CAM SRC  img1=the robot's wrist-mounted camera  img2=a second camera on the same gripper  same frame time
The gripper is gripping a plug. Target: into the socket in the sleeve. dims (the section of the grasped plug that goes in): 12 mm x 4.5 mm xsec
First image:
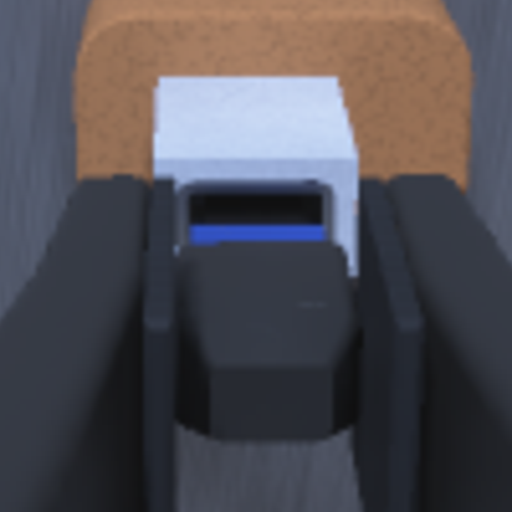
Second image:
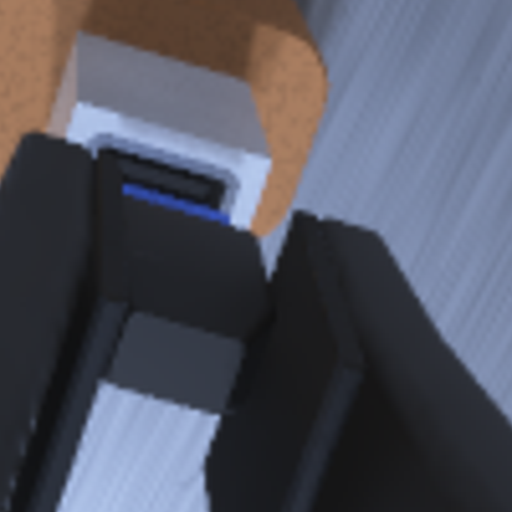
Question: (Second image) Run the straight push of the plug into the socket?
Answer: Yes. It's lined up and straight, so push it straight in.
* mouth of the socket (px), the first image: (255, 218)
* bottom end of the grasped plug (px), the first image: (257, 247)
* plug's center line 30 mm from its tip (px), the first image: (269, 376)
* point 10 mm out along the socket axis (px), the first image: (258, 254)
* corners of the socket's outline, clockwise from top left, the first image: (187, 192), (323, 192), (322, 244), (188, 245)
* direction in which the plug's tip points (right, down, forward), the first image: [0.01, -0.30, 0.95]
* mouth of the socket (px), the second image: (156, 188)
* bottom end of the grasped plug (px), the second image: (159, 218)
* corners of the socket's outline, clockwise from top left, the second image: (99, 143), (229, 181), (211, 232), (83, 195)
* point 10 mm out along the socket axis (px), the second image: (160, 221)
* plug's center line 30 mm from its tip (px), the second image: (173, 338)
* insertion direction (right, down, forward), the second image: [0.01, -0.29, 0.96]
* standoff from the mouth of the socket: 8 mm
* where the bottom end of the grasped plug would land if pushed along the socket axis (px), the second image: (156, 190)
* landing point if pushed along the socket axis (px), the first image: (254, 217)
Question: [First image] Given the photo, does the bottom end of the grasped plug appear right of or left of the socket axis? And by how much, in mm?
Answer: 0 mm
